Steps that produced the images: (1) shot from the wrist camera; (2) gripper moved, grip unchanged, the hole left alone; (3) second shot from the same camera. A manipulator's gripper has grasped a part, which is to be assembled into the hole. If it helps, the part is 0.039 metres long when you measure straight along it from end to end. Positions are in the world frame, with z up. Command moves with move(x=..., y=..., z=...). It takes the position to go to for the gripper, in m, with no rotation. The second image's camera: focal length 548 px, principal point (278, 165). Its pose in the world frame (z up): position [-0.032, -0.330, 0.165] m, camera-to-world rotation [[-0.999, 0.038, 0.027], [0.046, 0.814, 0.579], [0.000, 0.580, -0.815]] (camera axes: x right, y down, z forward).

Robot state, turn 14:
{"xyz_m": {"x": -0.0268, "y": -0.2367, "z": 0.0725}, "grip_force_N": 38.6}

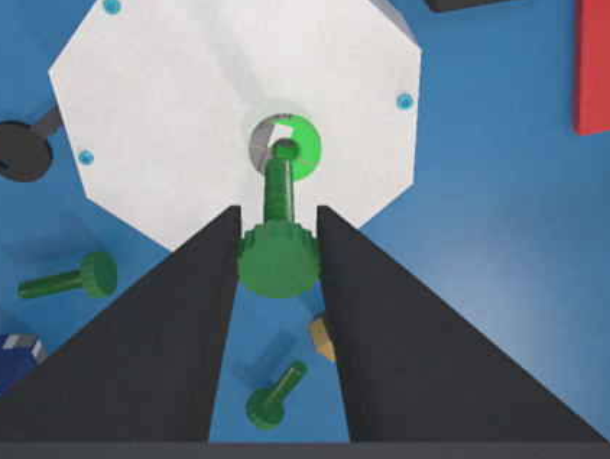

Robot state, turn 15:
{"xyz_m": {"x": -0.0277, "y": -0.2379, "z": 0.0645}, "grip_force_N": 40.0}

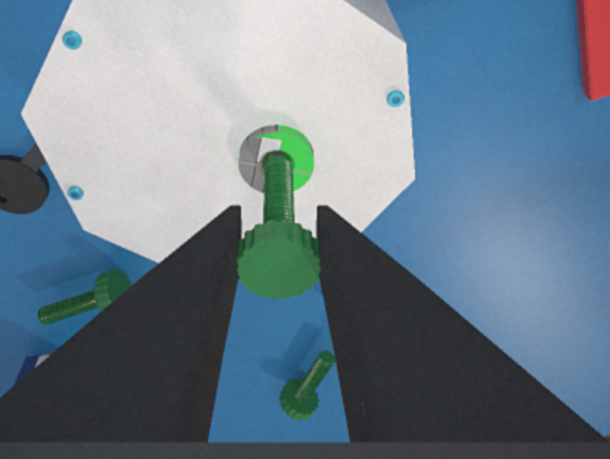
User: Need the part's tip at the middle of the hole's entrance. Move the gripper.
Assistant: move(x=-0.0270, y=-0.2384, z=0.0643)
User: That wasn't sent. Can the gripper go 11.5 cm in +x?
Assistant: move(x=0.0873, y=-0.2379, z=0.0645)
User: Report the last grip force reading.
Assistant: 40.0 N
